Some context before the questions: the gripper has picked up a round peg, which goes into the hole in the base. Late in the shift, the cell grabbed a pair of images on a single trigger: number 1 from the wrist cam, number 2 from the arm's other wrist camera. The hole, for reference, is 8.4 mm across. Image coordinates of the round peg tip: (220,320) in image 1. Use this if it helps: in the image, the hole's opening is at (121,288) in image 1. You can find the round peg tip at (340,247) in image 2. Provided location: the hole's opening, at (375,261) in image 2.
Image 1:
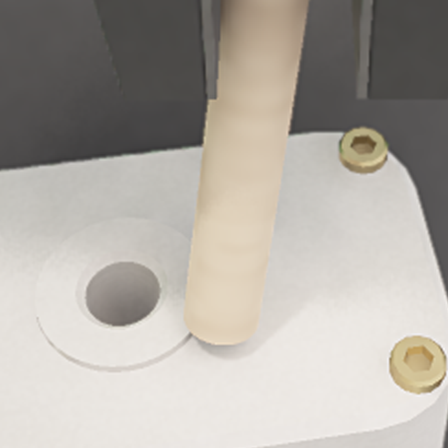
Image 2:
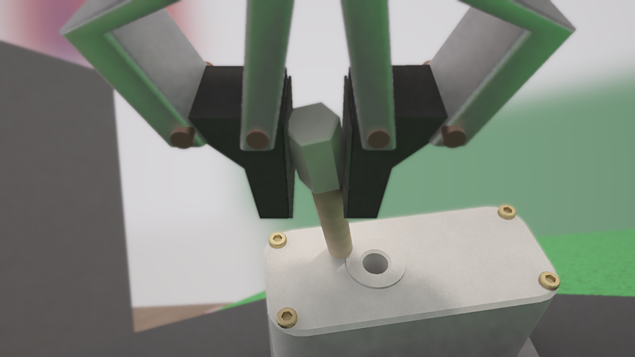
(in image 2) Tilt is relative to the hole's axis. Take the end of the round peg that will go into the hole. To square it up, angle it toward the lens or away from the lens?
Toward the lens

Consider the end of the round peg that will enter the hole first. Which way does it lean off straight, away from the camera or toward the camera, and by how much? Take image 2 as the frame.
Away from the camera, 16°

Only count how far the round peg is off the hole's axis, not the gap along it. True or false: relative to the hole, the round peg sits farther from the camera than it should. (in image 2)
True

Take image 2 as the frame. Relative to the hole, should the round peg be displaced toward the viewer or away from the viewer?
Toward the viewer

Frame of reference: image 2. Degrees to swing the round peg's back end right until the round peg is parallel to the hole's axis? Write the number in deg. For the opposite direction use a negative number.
5
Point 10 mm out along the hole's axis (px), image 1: (113,234)
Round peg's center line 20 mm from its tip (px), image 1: (241,170)
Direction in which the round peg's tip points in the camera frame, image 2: [0.13, 0.53, 0.84]
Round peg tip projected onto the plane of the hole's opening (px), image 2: (340,249)
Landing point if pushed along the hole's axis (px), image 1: (221,326)
